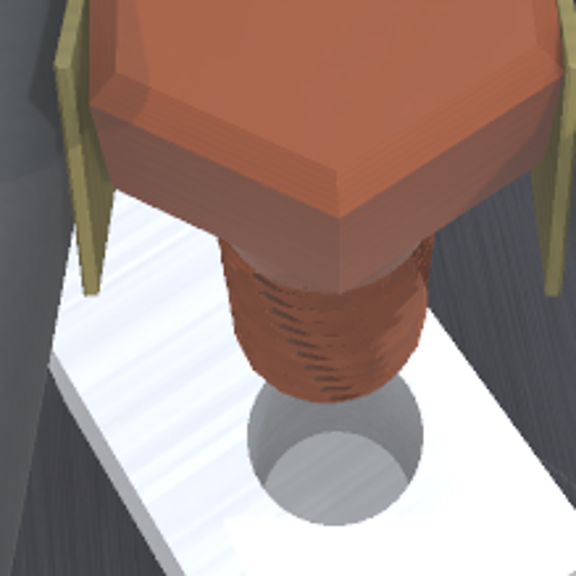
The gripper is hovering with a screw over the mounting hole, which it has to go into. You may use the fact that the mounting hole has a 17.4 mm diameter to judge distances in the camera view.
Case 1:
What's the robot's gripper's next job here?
It's lined up and straight, so push it straight in.
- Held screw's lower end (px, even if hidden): [328, 310]
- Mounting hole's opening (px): [335, 433]
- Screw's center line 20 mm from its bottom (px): [326, 215]
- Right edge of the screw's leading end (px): [417, 307]
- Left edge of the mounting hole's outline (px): [247, 436]
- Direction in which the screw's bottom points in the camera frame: [0.00, 0.55, 0.83]
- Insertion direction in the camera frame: [0.00, 0.56, 0.83]
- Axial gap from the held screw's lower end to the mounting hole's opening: 35.6 mm
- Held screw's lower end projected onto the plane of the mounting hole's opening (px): [331, 432]
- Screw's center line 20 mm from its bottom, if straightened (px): [325, 214]
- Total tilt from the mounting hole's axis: 0°
